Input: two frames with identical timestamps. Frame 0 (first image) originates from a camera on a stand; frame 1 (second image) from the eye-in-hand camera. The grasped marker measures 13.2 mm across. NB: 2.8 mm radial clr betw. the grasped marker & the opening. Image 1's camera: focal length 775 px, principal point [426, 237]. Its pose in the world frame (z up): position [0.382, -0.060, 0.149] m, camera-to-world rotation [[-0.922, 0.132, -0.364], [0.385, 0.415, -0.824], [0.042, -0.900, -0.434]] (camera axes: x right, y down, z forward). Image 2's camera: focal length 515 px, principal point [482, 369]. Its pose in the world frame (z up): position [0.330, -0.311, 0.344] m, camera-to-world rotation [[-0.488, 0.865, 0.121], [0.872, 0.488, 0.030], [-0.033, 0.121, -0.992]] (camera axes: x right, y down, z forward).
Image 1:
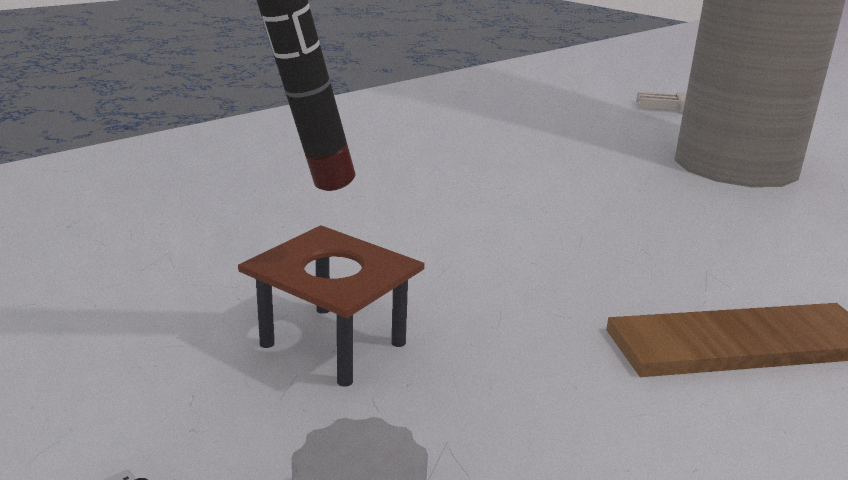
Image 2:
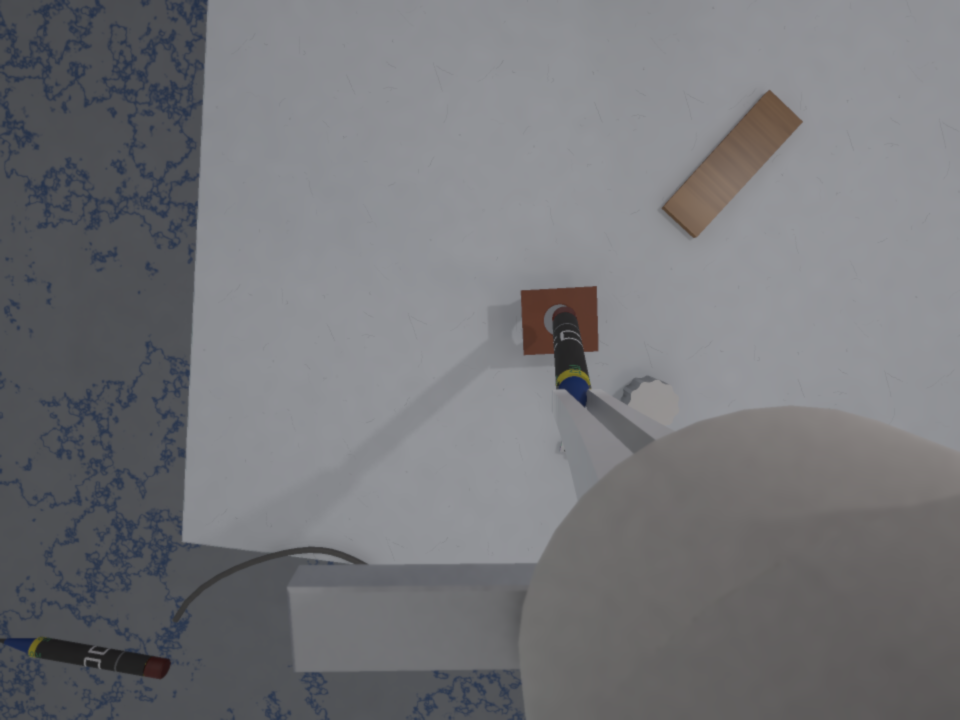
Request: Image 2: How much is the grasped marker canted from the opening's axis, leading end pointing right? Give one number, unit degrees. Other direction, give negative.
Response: 4.4

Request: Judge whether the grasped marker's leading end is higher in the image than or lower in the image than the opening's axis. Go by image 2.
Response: Higher

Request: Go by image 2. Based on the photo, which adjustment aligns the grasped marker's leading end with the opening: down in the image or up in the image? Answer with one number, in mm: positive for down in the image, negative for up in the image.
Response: 2.3

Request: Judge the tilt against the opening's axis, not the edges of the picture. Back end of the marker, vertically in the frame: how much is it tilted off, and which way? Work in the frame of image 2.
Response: 15.2°, down

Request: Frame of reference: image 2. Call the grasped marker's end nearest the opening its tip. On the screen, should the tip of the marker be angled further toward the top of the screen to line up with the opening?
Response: No
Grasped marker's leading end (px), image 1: [335, 181]
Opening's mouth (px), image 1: [333, 263]
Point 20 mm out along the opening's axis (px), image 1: [332, 206]
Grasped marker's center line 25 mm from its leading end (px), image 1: [314, 108]
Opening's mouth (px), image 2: [559, 320]
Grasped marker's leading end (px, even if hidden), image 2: [564, 317]
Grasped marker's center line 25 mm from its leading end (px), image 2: [566, 331]
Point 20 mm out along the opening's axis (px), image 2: [563, 321]
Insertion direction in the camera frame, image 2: [0.03, -0.12, 0.99]
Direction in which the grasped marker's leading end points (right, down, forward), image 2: [0.11, -0.38, 0.92]
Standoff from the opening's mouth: 27.7 mm
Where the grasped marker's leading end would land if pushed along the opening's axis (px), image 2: [558, 316]
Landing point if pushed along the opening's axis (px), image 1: [336, 260]

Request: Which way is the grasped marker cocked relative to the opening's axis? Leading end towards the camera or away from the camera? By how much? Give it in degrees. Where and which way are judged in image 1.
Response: 7.9° away
